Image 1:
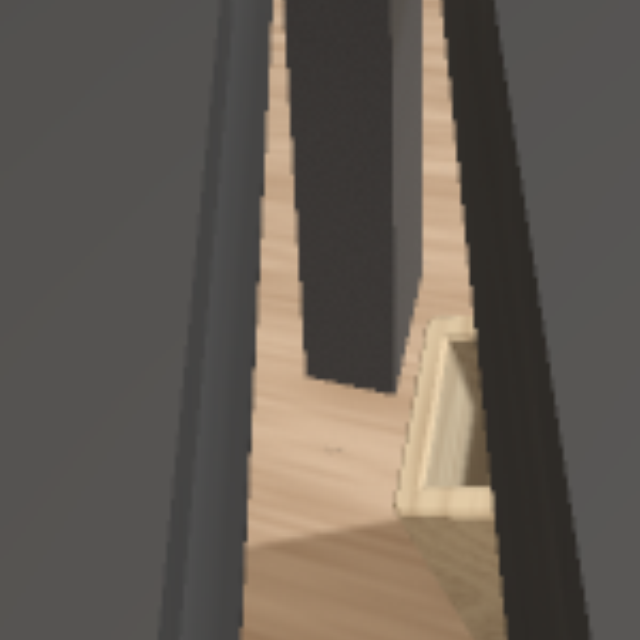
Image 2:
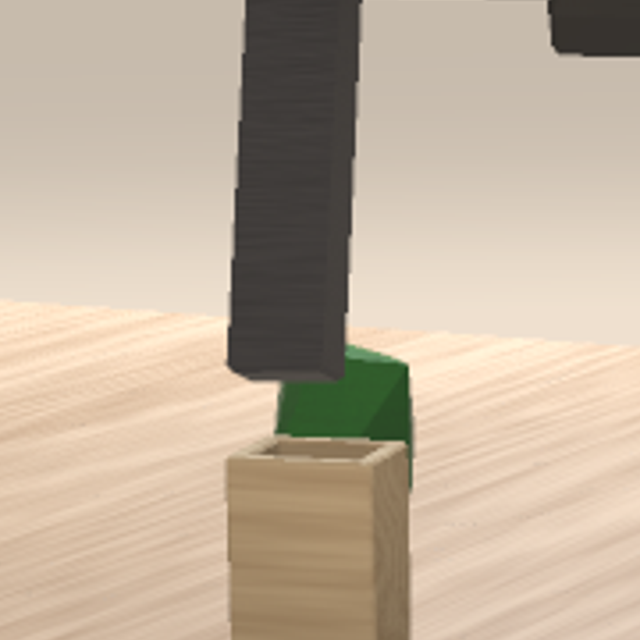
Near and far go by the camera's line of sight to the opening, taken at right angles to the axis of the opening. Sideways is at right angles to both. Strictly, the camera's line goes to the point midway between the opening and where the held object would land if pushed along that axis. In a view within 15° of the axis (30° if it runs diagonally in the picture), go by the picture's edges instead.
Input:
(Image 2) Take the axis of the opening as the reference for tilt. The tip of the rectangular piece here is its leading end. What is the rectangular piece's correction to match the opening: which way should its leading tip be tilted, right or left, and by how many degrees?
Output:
Right, 4 degrees

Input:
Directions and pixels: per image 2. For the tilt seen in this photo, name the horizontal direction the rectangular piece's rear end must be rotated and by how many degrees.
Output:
Left, 4°

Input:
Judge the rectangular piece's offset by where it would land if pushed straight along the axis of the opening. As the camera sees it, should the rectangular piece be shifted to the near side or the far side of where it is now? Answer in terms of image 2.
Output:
the far side

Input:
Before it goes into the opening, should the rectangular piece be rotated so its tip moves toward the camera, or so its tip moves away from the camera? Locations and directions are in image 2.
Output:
It should be rotated so its tip moves away from the camera.

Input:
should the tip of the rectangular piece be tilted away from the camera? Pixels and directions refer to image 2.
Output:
yes

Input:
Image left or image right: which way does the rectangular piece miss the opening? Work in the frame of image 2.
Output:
Image left

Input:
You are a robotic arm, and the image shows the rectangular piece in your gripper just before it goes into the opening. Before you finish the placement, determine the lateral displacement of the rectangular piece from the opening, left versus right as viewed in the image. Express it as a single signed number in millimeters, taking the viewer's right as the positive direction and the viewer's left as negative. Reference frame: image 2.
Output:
-3.8 mm
